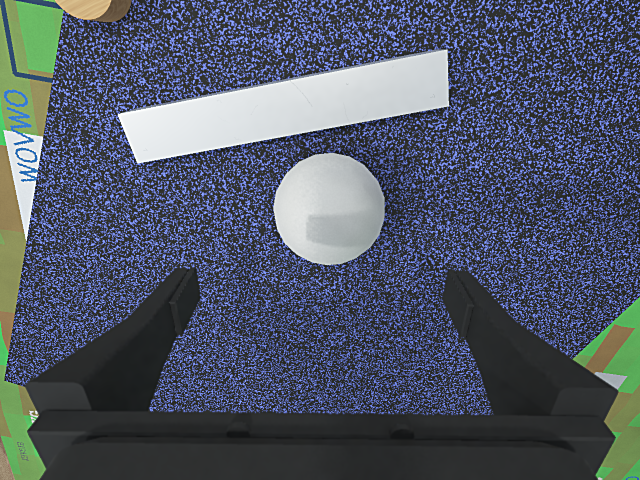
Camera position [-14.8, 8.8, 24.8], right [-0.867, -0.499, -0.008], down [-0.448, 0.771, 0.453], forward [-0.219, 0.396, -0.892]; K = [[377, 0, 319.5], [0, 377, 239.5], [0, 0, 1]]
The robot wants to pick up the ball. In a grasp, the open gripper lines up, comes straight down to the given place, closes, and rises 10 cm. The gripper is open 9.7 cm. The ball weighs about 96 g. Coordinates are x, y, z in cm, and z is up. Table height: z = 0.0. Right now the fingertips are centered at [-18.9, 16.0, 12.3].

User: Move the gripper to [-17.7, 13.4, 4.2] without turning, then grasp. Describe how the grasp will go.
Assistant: A finger catches its edge, and pushes it aside.

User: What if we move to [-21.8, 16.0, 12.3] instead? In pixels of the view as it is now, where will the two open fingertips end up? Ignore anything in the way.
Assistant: [263, 311] and [498, 313]

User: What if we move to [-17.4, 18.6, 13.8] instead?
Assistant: [123, 334] and [379, 337]
